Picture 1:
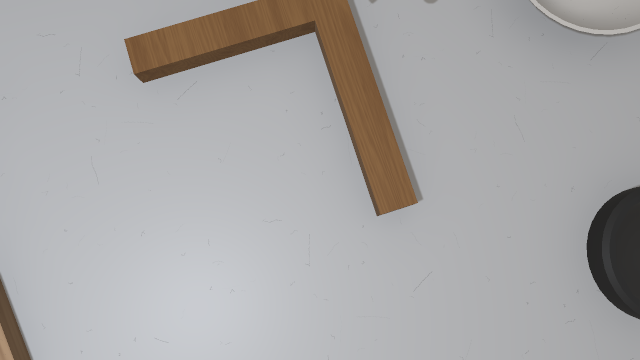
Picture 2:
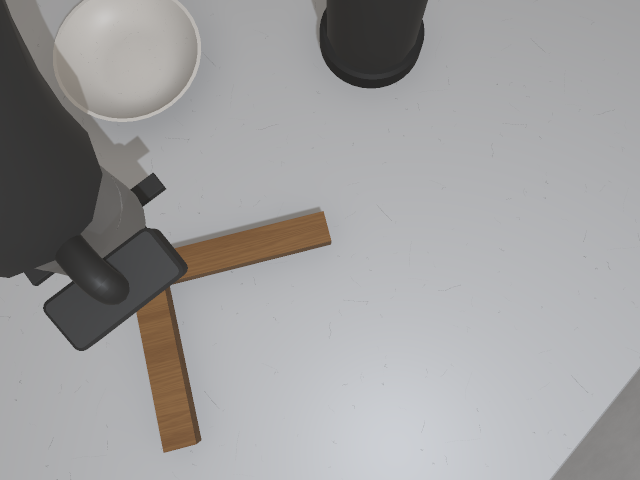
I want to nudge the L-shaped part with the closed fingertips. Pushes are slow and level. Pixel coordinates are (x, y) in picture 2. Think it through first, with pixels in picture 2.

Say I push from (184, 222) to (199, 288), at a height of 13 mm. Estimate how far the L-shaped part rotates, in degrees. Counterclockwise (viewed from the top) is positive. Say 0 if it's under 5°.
Center of mass: (203, 300)
Looking along the push, its line passes 1 mm right of the center of mass.
That leaves almost no lever to turn it.
Answer: 0
